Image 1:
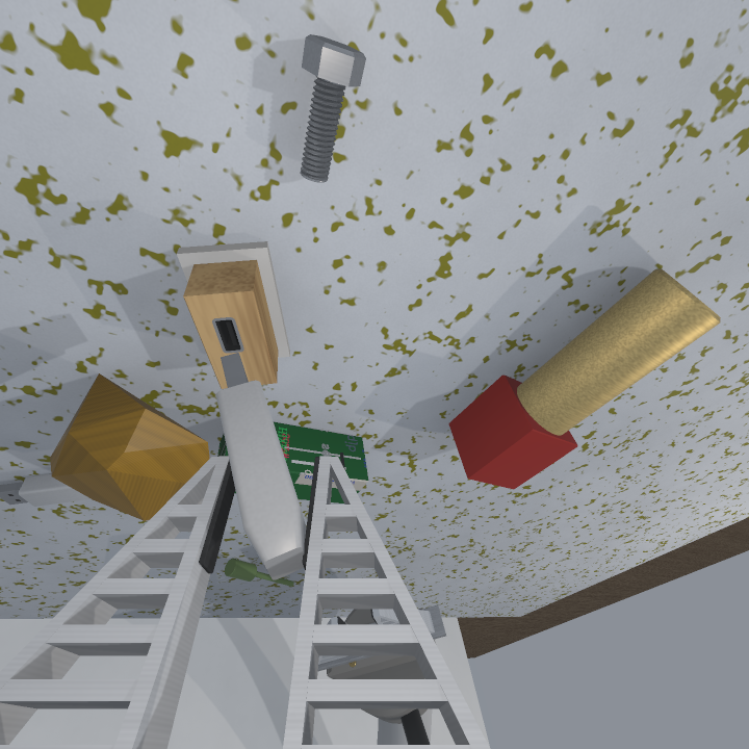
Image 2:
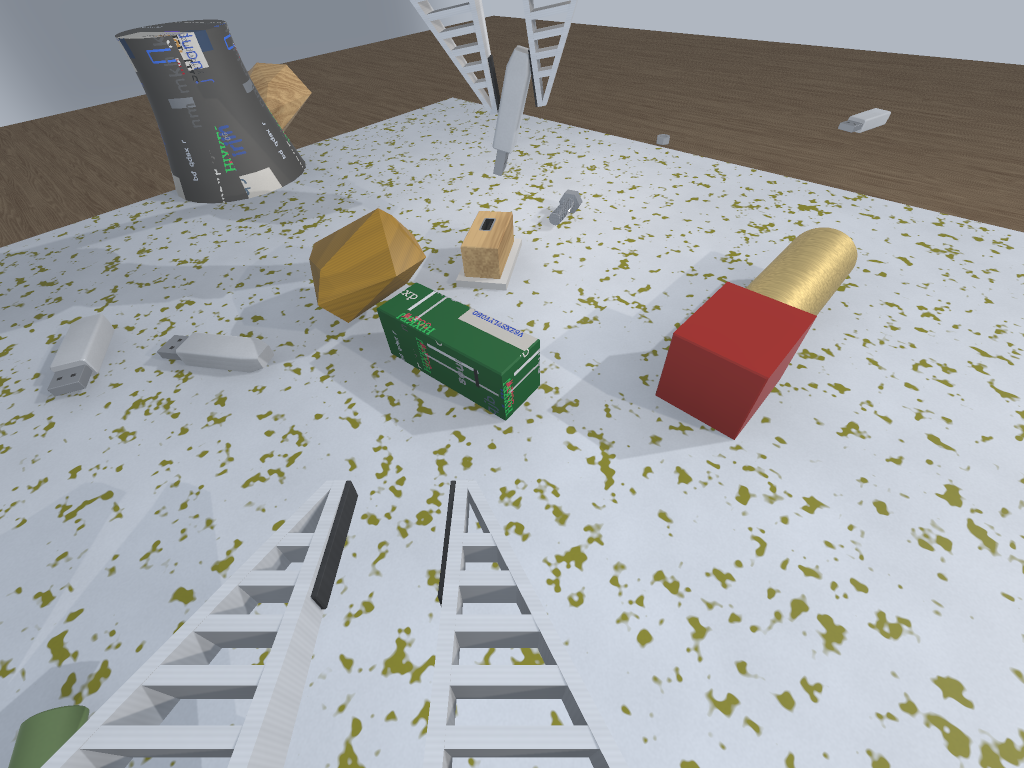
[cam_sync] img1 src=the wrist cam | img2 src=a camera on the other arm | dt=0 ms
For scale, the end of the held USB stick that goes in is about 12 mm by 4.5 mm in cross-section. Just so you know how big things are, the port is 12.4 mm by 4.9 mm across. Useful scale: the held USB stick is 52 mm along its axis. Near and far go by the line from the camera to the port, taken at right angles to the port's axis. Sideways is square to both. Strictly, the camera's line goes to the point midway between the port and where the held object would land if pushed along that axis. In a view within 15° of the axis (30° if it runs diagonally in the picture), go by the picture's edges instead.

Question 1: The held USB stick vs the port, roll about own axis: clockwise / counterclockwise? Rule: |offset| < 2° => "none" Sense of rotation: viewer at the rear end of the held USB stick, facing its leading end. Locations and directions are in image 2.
none
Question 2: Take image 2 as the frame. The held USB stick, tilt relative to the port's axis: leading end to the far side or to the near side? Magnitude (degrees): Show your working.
If it were straight, the held USB stick would be seen about 69° from end-on
It's seen about 66° from end-on
Its rear end leans 69 - 66 = 3° to the near side, so its leading end points to the far side
So: far side, 3°
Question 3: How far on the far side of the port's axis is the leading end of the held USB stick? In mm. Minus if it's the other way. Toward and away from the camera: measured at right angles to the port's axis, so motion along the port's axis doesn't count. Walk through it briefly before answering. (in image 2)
Image 2: leading end at [499, 170], port at [487, 224]
Image 1: leading end at [235, 371], port at [228, 335]
Let g be the gap along the axis, d the offset away from image 2's camera, and s the offset to the right in image 2
s ≈ 8.5 mm
In image 2 it looks 25.4 mm out along the axis: 0.89 g + 0.45 d - 0.01 s = 25.4
In image 1 it looks 8.7 mm out along the axis: 0.65 g - 0.61 d - 0.44 s = 8.7
Solving: g = 25.3 mm, d = 6.6 mm
So: +6.6
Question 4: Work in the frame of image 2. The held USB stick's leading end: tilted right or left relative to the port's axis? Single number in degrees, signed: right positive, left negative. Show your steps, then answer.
Leading end at [499, 170]
50 mm back along its center line: [522, 54]
If it were straight, that would be at [491, 49]
The difference has a component of 29.9 px right
At about 2.33 px/mm, that's 29.9 / 2.33 = 12.8 mm
Its rear end leans asin(12.8 / 50) = 15° that way, so its leading end points left
So: -15
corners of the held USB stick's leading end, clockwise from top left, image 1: [220, 356], [238, 351], [249, 384], [232, 389]
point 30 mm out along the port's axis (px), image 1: [216, 409]
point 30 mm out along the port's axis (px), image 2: [482, 166]
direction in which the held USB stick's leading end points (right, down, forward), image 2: [-0.22, 0.63, 0.75]
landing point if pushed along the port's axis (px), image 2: [502, 217]
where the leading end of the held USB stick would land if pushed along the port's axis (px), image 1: [243, 312]
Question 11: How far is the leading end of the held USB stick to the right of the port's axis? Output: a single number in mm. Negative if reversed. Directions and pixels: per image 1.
+3.3
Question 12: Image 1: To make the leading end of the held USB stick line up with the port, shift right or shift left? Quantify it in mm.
left, 3.3 mm
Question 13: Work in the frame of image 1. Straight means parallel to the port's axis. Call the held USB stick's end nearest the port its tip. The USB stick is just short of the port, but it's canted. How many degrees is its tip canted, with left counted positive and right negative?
+14°
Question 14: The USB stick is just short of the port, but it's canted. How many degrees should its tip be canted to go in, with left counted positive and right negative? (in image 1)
-14°
